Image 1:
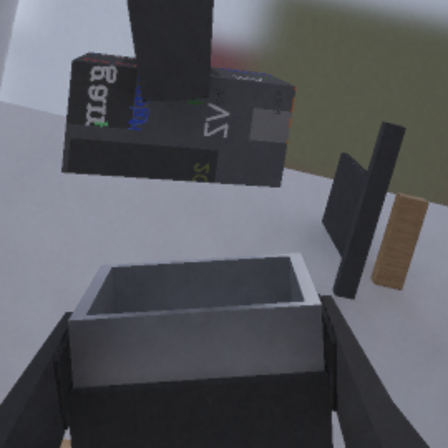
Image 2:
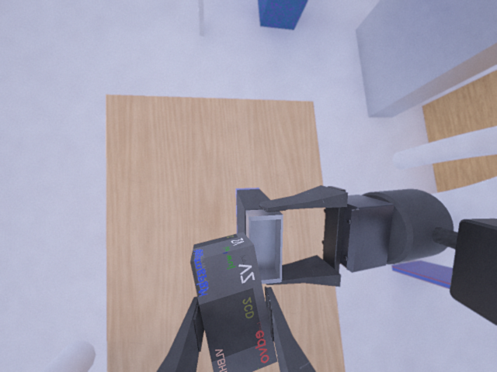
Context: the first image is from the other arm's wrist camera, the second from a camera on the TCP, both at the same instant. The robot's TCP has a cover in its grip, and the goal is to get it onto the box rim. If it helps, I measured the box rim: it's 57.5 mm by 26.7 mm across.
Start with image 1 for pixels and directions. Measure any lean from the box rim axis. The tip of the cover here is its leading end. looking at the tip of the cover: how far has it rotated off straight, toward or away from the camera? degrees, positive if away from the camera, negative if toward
+5°

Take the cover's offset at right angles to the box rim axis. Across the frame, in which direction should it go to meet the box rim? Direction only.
right

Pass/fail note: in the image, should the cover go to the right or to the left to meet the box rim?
To the right

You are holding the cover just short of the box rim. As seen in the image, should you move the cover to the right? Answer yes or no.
Yes

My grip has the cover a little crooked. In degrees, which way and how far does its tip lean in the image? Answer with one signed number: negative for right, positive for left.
10°

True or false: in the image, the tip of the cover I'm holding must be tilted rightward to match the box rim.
True

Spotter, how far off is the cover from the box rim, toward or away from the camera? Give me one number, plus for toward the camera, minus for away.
-30.9 mm

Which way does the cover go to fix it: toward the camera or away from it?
Toward the camera, 30.9 mm.

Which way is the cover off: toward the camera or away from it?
Away from the camera, 30.9 mm.
